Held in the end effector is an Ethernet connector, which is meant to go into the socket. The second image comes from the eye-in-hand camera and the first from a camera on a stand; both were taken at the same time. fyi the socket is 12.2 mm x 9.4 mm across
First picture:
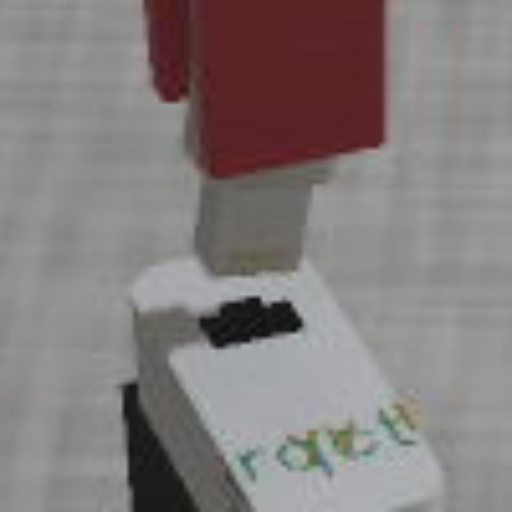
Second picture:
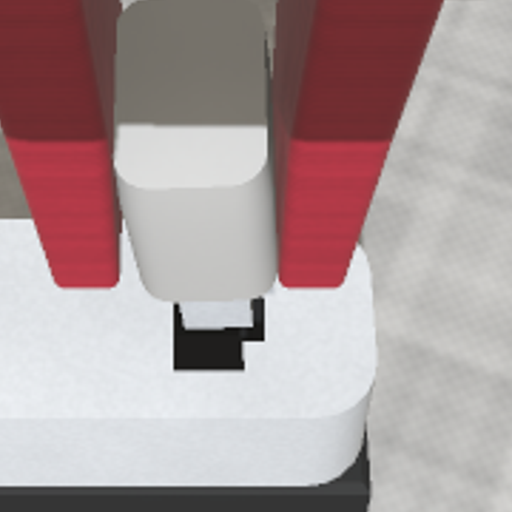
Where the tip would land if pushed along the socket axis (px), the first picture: [249, 320]
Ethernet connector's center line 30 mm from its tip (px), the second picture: [197, 137]
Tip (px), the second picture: [218, 273]
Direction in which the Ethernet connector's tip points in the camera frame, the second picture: [0.07, 0.46, 0.88]
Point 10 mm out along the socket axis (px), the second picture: [209, 267]
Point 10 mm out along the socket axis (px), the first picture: [247, 257]
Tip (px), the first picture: [245, 261]
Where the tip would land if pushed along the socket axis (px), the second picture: [217, 317]
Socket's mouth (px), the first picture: [251, 324]
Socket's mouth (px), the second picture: [208, 317]
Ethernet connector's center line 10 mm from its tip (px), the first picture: [255, 194]
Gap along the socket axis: 8.9 mm
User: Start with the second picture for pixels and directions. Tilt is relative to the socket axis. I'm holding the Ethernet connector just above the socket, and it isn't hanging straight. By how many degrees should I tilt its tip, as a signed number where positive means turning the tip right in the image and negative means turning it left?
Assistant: -4°
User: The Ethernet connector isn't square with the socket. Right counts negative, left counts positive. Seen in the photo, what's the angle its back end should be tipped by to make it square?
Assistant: -4°
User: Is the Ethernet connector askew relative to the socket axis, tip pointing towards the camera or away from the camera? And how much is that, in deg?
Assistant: Away, 9°
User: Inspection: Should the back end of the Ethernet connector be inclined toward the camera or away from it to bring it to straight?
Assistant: The back end should be inclined 9° away from the camera.
